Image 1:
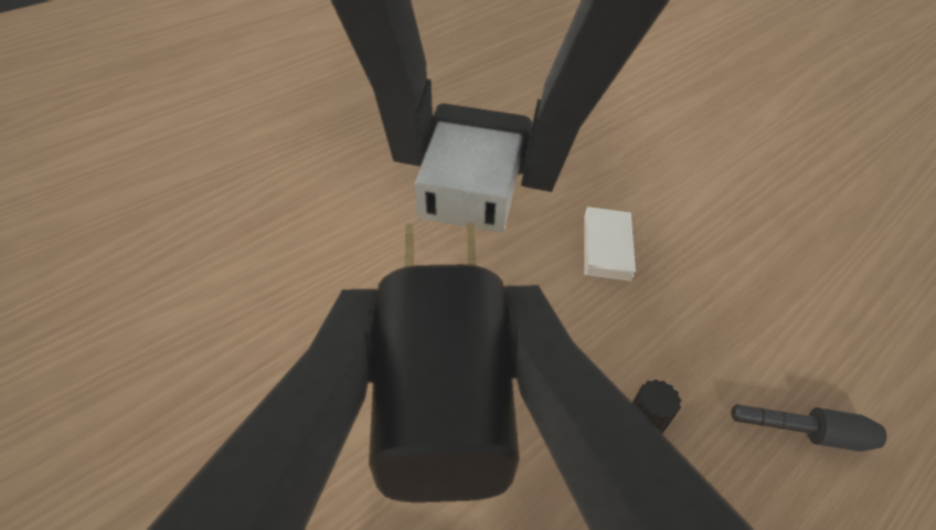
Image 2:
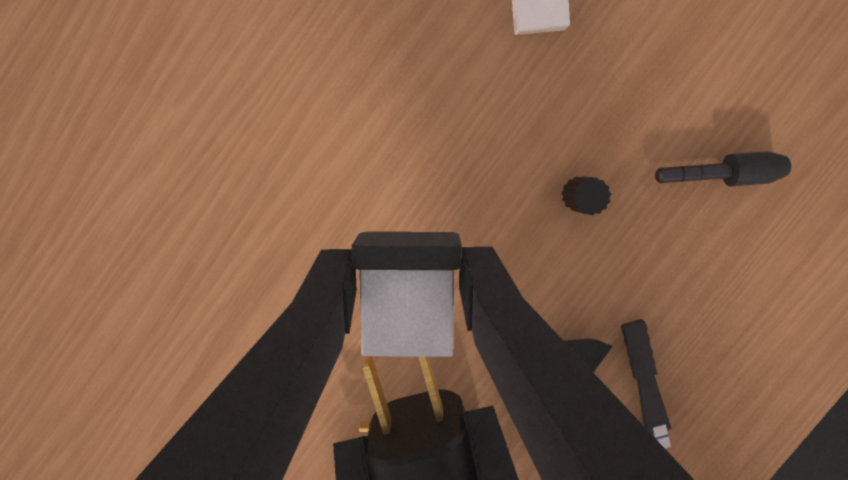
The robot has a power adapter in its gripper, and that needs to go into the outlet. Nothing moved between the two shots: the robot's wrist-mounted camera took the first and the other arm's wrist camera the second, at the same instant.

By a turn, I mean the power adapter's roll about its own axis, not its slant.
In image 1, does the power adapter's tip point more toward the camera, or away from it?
Away

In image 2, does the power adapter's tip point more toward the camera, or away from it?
Toward

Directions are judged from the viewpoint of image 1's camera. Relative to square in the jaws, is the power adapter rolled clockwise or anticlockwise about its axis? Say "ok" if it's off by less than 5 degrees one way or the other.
ok
